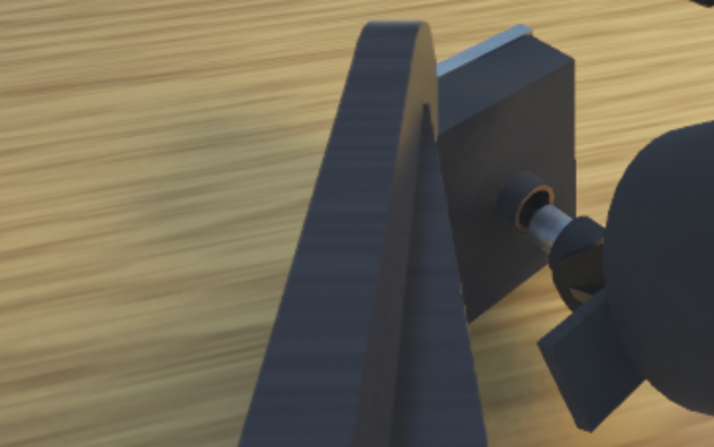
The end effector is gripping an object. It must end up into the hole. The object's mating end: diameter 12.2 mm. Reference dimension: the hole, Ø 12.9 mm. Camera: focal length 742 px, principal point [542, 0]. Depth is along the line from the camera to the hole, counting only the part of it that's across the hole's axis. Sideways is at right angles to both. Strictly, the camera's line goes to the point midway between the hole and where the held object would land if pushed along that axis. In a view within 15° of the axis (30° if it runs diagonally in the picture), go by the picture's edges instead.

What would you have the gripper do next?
Move the object 2 mm toward the top of the picture and 5 mm nearer to the camera. Then guide it straight in.
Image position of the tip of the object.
[538, 219]
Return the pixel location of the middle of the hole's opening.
[534, 208]
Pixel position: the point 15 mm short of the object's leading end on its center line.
[573, 246]
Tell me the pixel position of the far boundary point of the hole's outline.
[543, 215]
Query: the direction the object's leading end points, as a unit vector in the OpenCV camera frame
[-0.70, -0.33, 0.64]
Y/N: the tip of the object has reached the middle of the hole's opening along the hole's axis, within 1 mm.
yes
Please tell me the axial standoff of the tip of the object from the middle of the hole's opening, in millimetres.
0 mm
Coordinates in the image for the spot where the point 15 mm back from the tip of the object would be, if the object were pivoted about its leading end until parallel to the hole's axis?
[572, 246]
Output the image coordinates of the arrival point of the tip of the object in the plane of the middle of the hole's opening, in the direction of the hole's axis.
[537, 219]
